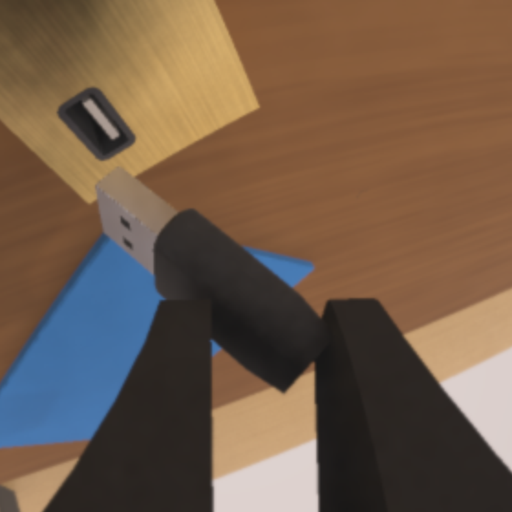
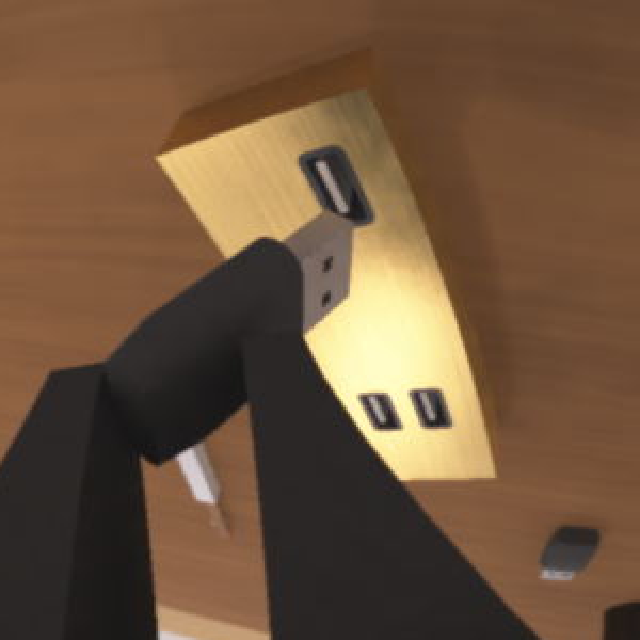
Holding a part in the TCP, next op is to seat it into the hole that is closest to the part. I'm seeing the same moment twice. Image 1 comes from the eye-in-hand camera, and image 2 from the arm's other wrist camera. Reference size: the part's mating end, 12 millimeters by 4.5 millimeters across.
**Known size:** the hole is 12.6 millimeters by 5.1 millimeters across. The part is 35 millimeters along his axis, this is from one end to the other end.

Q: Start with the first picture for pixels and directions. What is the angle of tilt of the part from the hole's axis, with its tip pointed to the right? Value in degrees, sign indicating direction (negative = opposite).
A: -26.4

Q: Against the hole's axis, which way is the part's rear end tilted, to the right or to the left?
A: Right

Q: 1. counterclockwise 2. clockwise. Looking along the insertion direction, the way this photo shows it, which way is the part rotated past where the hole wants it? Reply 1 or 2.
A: 2

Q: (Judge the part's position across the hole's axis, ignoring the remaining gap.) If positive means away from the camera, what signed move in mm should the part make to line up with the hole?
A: -1 mm

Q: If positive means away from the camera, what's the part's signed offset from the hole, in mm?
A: +1 mm

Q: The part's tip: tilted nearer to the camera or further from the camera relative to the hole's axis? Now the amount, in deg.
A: 10.6 degrees nearer

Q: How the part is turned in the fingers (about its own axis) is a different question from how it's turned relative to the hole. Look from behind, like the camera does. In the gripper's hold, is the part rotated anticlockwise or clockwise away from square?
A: It's rotated clockwise by 7.3 degrees.

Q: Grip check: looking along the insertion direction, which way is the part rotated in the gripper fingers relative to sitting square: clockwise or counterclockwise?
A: Clockwise
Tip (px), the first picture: (110, 199)
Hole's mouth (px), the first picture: (98, 125)
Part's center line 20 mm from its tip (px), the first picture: (217, 289)
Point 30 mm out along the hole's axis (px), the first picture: (155, 276)
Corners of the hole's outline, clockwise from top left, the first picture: (63, 110), (92, 92), (130, 140), (103, 156)
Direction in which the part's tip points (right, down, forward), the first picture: [-0.75, -0.64, 0.17]
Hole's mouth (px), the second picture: (337, 189)
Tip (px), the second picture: (338, 253)
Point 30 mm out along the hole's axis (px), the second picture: (303, 346)
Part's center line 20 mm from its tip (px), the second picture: (234, 336)
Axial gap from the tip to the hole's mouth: 15 mm
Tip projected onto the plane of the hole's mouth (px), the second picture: (350, 185)
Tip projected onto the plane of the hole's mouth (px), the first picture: (87, 134)
